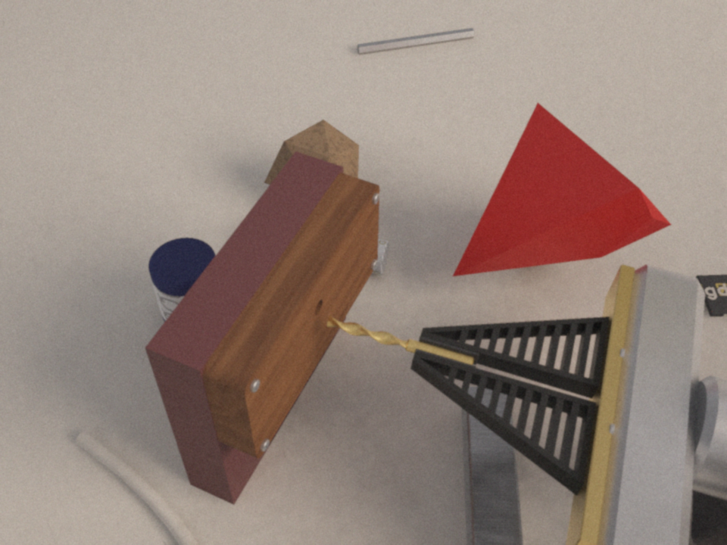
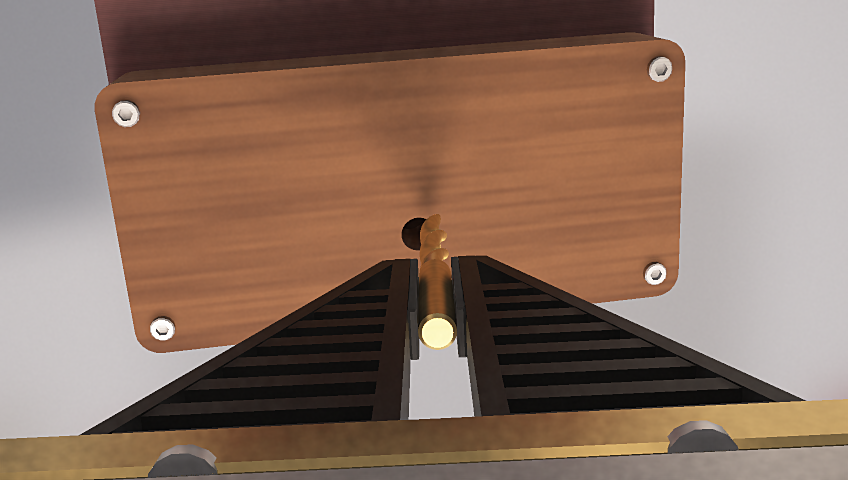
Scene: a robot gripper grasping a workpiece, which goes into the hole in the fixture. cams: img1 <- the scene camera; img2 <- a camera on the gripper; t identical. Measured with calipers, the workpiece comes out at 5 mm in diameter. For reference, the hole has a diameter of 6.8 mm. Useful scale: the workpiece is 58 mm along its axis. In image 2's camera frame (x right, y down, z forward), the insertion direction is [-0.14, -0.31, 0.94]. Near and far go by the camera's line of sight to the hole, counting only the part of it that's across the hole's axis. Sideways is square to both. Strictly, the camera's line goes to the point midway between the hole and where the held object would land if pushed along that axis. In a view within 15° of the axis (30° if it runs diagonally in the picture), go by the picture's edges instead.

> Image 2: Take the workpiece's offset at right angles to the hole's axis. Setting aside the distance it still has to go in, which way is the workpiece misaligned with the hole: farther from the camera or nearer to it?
Nearer
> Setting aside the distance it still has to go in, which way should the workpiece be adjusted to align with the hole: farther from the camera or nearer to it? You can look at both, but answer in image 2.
Farther
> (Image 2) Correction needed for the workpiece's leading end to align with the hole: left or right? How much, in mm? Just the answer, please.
Left, 3.3 mm
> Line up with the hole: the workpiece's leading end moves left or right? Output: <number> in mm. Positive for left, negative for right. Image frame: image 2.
3.3
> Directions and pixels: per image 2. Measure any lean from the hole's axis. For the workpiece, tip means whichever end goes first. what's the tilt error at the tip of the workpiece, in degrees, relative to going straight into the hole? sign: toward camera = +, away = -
-7°
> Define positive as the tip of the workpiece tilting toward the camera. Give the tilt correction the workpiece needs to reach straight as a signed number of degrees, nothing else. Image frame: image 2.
7
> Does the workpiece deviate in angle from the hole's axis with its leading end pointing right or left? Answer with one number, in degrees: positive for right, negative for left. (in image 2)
6
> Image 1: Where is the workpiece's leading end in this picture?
(328, 321)
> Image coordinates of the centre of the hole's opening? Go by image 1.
(318, 307)
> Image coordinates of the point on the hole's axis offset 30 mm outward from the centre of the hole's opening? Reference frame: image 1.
(388, 334)
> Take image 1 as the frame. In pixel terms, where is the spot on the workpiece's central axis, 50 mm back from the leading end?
(452, 357)
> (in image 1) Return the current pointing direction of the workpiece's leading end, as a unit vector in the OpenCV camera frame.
[-0.95, -0.27, 0.13]
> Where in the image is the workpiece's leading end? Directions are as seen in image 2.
(433, 225)
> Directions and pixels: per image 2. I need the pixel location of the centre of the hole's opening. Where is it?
(418, 234)
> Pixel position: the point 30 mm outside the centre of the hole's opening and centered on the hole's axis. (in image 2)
(443, 288)
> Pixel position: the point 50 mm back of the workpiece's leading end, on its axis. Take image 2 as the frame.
(436, 311)
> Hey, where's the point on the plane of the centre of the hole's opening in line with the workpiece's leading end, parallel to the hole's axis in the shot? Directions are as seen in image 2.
(429, 217)
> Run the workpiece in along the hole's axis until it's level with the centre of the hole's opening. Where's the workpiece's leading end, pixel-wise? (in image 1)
(316, 316)
